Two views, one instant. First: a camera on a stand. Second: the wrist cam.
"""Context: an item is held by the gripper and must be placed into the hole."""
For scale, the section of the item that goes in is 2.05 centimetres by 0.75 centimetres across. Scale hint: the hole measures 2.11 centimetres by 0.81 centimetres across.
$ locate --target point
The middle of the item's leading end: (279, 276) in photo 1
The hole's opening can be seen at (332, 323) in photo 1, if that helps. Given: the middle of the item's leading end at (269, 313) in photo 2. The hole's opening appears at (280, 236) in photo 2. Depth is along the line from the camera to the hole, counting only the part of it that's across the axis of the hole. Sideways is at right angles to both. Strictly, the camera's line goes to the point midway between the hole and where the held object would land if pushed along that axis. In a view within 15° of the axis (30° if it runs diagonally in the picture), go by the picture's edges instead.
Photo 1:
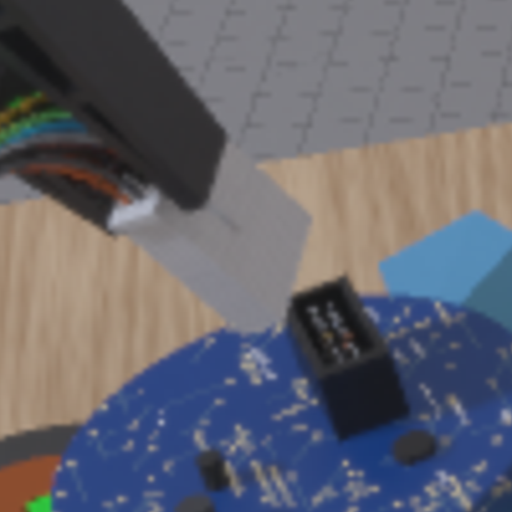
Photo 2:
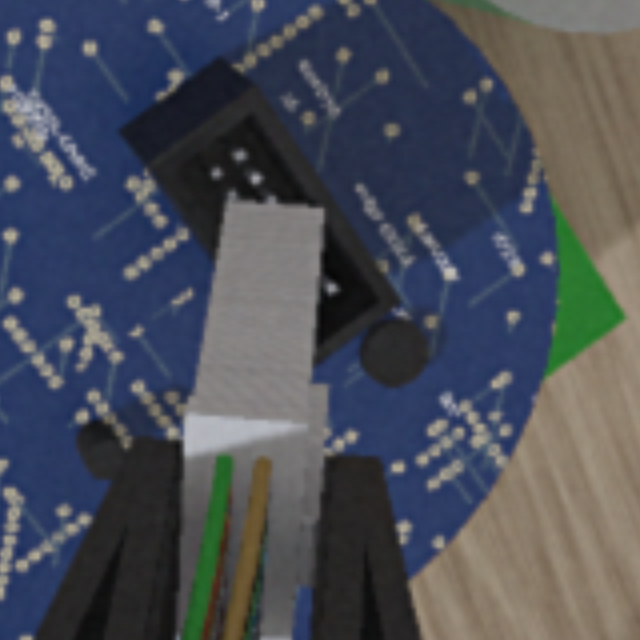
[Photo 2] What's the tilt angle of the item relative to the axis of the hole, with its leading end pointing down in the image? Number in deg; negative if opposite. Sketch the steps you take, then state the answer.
Leading end at (269, 313)
20 mm back along its center line: (249, 465)
If it were straight, that would be at (346, 401)
The difference has a component of 65.6 px down in the image
At about 13.04 px/mm, that's 65.6 / 13.04 = 5.0 mm
Its tail end leans asin(5.0 / 20) = 14° that way, so its leading end points up in the image
Answer: -14

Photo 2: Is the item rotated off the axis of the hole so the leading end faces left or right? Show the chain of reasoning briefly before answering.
Leading end at (269, 313)
20 mm back along its center line: (249, 465)
If it were straight, that would be at (346, 401)
The difference has a component of 88.4 px left
At about 13.52 px/mm, that's 88.4 / 13.52 = 6.5 mm
Its tail end leans asin(6.5 / 20) = 19° that way, so its leading end points right
Answer: right

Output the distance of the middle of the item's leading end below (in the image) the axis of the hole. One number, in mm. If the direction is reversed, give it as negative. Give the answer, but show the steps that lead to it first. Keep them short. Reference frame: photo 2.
Leading end at (269, 313), hole at (280, 236)
Gap along the axis ≈ 11.3 mm
Pushed straight in, it lands at (232, 271)
Its miss has a component of 31.6 px down in the image
Scale that way ≈ 11.24 px/mm
Offset = 31.6 / 11.24 = 2.8 mm
Answer: 2.8

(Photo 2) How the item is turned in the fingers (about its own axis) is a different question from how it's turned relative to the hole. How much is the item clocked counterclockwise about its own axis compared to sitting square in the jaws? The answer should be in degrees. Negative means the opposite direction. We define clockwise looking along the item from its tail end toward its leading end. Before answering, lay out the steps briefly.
Across its leading end, its midline runs from (222, 309) to (315, 316)
Square in the fingers, that would run from (222, 309) to (315, 316)
So it's rolled about 0°
Answer: 0

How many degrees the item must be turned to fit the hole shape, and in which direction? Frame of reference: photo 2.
35° counterclockwise

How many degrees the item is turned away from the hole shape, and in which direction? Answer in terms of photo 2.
35° clockwise
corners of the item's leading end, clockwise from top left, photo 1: (275, 230), (314, 217), (284, 323), (244, 336)
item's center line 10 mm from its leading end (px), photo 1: (236, 238)
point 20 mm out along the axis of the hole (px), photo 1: (297, 217)
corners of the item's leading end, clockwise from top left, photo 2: (227, 198), (324, 206), (308, 420), (217, 412)
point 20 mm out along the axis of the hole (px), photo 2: (353, 310)
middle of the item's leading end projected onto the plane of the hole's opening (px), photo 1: (299, 335)
